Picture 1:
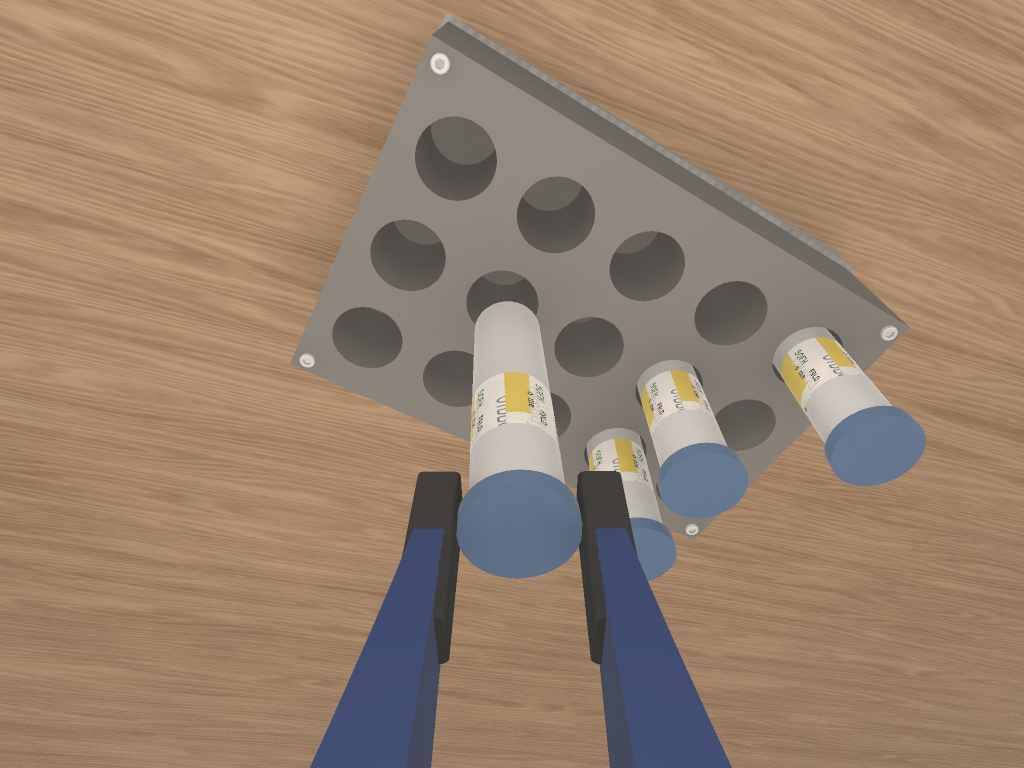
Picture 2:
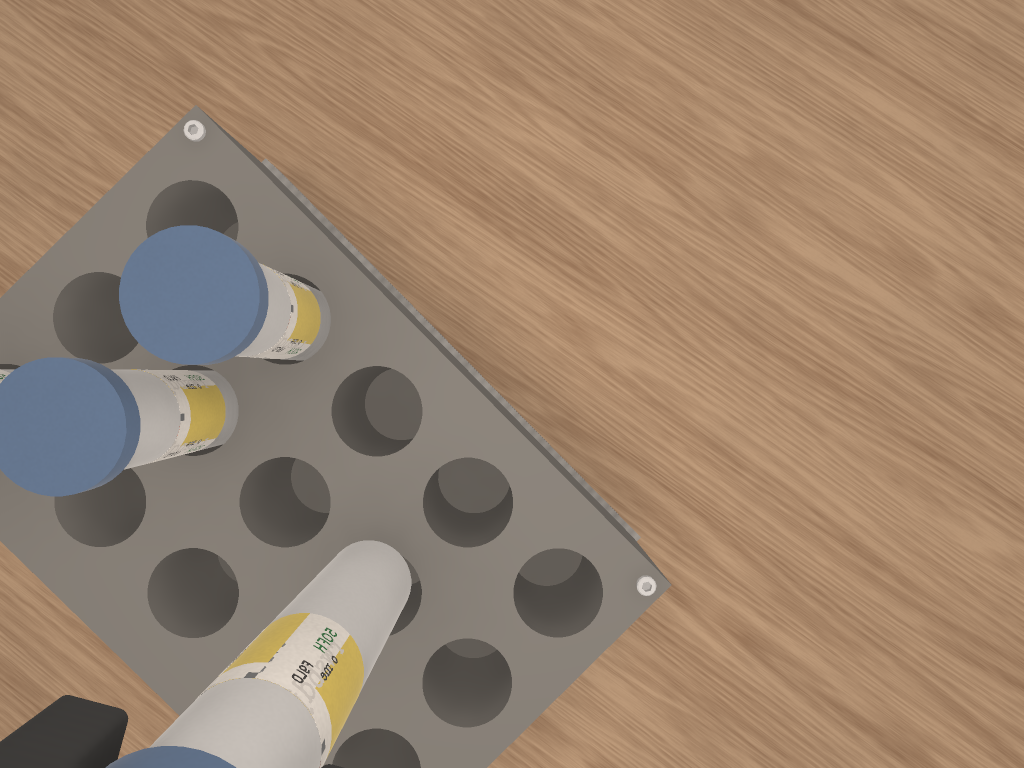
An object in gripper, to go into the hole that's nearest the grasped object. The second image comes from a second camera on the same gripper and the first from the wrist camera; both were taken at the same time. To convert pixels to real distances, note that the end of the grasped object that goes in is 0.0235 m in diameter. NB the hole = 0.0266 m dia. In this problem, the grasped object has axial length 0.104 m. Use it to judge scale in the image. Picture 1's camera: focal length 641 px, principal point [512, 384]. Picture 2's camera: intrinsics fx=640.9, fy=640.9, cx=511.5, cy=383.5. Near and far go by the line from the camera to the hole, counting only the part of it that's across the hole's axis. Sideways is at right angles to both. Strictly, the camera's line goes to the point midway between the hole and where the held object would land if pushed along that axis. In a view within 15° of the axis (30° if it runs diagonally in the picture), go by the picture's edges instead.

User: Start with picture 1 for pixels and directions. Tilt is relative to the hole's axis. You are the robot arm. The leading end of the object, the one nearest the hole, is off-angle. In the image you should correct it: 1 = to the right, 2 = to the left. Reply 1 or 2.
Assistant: 1
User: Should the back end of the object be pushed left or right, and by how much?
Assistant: Left, 2°
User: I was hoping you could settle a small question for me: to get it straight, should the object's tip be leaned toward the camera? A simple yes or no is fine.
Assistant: Yes
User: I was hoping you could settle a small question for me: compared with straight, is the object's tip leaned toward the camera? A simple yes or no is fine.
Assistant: No
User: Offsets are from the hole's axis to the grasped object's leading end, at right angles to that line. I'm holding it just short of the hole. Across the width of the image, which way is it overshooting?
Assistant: To the right.
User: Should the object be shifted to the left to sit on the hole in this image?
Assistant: Yes
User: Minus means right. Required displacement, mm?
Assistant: 2.1 mm
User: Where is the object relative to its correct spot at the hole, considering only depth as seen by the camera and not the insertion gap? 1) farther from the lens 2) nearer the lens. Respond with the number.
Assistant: 1
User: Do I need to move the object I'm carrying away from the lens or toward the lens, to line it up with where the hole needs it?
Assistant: I need to move it toward the lens.
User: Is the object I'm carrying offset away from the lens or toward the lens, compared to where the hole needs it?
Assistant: It's offset away from the lens.
